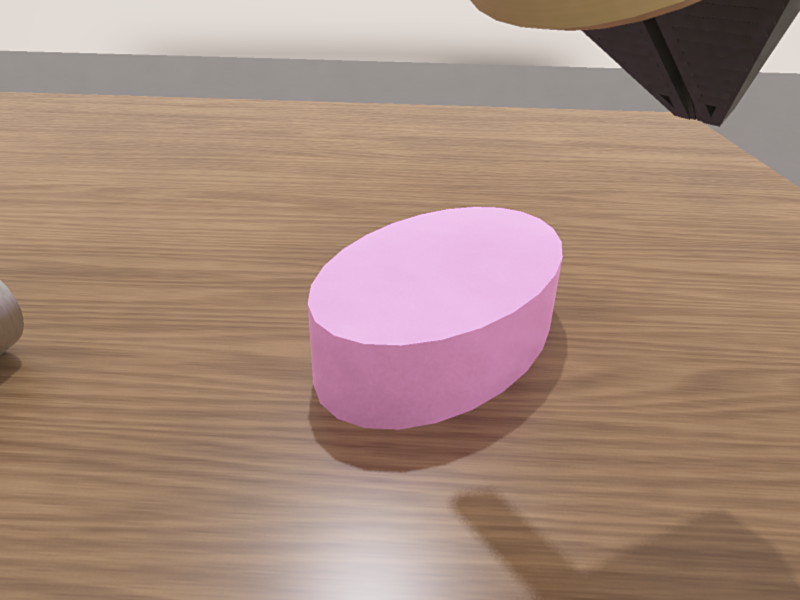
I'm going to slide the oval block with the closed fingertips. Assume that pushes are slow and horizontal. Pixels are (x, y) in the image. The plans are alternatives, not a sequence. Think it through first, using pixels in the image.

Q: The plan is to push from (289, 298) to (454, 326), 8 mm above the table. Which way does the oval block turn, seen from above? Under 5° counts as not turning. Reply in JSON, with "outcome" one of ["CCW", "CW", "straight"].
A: Center of mass: (443, 299)
Looking along the push, its line passes 5 mm right of the center of mass.
Pushing on the right turns it counterclockwise.
Answer: {"outcome": "CCW"}

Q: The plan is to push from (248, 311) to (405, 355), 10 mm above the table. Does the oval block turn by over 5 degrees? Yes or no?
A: Center of mass: (443, 299)
Looking along the push, its line passes 31 mm right of the center of mass.
Pushing on the right turns it counterclockwise.
Answer: Yes

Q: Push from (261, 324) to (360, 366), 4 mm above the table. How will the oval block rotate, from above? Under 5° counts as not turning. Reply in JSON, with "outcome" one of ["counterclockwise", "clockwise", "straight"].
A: Center of mass: (443, 299)
Looking along the push, its line passes 40 mm right of the center of mass.
Pushing on the right turns it counterclockwise.
Answer: {"outcome": "counterclockwise"}
